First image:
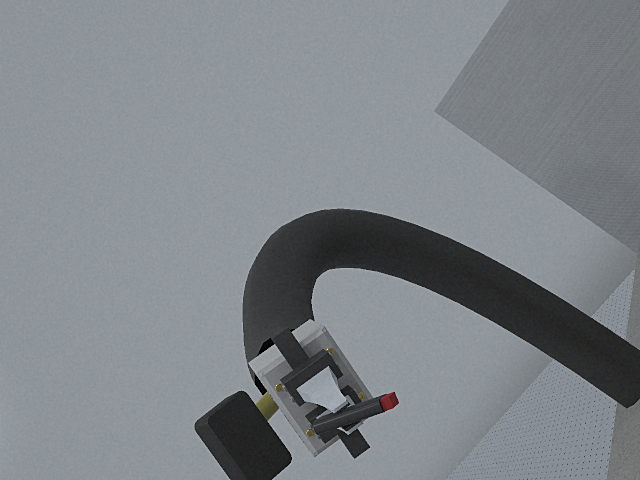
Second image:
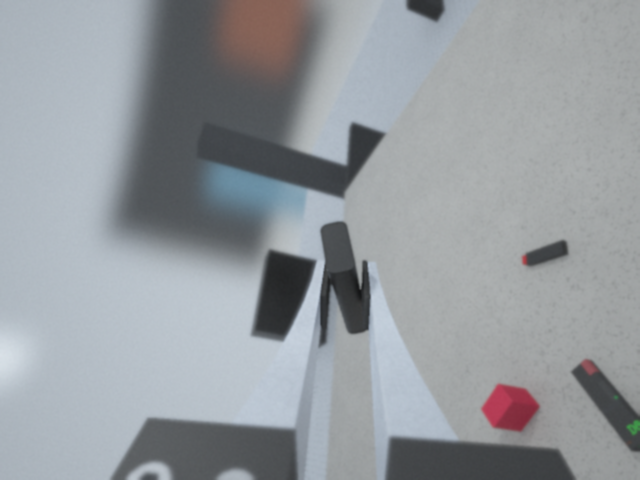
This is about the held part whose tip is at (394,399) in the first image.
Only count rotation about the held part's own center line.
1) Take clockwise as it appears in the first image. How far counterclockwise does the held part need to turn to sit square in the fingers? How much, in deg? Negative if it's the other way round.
11.2
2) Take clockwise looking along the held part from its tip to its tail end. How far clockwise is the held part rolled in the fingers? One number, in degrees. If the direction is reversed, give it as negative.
11.2
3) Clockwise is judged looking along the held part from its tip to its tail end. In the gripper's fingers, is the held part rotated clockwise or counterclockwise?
clockwise
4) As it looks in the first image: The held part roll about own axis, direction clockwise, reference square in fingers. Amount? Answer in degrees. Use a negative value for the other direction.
11.2
